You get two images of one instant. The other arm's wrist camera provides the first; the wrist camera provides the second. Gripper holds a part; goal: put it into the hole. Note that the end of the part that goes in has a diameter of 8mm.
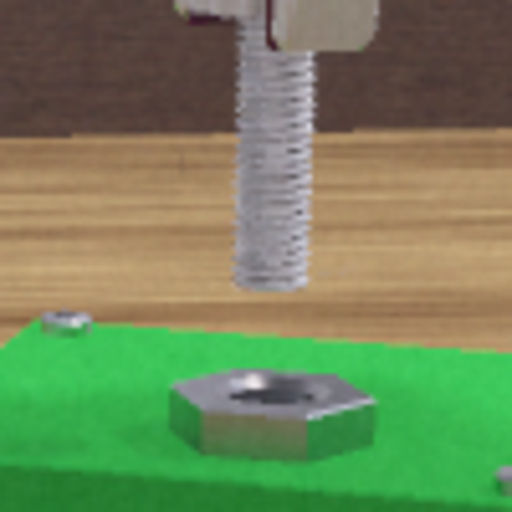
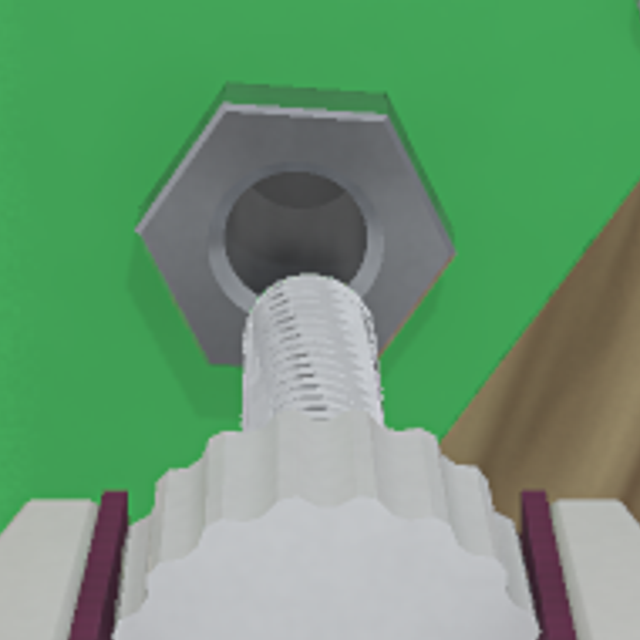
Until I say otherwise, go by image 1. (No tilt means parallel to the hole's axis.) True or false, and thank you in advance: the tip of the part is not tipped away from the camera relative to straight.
False

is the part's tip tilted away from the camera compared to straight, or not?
yes

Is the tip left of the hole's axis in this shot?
yes

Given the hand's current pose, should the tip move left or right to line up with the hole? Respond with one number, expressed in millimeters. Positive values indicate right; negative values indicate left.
0.7

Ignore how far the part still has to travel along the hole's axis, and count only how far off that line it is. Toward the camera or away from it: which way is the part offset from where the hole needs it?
Toward

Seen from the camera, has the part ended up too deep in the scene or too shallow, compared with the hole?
Too shallow
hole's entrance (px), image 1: (272, 390)
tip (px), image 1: (270, 284)
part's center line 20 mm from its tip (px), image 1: (275, 89)
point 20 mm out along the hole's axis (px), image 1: (280, 198)
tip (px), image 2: (308, 331)
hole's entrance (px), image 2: (295, 244)
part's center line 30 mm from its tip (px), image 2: (322, 610)
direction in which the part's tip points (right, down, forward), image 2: [-0.04, -0.29, 0.96]
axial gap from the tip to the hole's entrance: 11.4 mm
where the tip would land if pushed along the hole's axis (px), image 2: (311, 261)
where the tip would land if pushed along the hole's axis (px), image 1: (265, 393)

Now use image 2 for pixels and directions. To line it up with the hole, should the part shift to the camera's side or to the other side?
the camera's side

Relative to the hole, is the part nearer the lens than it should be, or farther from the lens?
Farther

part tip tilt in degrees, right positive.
-2

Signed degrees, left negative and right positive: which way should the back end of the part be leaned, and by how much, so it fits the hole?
-2°
